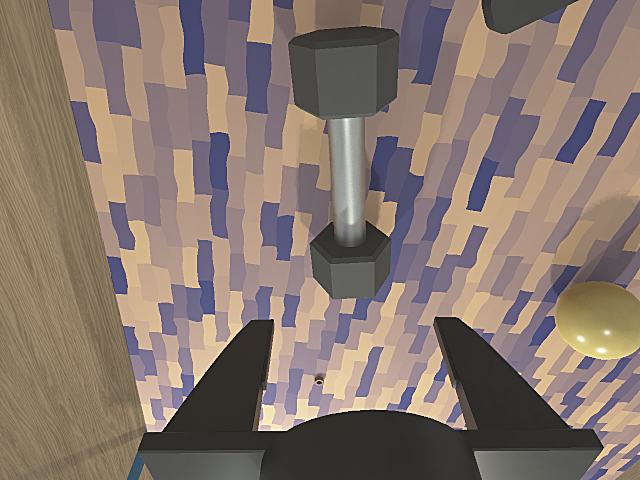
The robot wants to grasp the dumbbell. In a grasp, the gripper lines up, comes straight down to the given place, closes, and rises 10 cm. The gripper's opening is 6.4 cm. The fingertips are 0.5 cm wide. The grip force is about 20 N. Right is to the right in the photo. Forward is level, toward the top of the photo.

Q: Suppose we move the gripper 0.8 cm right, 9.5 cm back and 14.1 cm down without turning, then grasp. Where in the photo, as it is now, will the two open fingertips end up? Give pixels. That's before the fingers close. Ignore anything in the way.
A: (308, 276) and (385, 274)

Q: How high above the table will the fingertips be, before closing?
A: 2.3 cm

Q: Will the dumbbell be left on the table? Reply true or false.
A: true

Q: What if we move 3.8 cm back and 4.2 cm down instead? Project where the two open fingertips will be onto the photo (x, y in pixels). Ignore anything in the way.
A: (286, 313) and (404, 311)

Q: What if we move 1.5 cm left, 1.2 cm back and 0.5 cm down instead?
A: (242, 332) and (390, 330)
